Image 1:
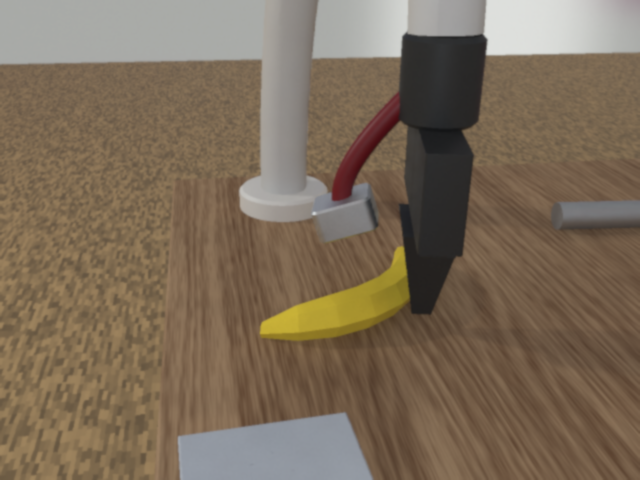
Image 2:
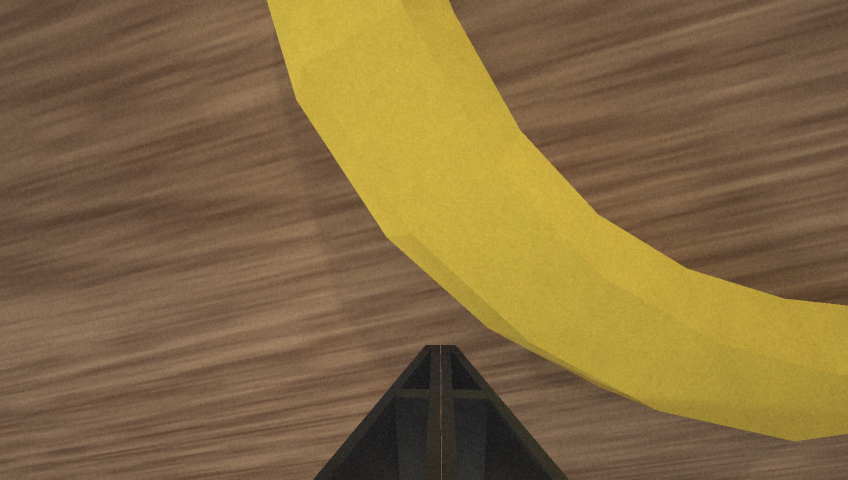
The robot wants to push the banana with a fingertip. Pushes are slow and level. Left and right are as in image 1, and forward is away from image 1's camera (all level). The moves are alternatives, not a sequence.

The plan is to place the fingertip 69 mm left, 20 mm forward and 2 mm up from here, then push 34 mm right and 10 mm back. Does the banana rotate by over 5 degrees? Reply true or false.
true

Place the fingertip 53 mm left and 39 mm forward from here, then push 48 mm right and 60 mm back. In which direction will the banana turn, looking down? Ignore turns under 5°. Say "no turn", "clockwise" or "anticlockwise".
anticlockwise

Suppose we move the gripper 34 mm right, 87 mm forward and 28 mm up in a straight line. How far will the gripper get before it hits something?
All the way
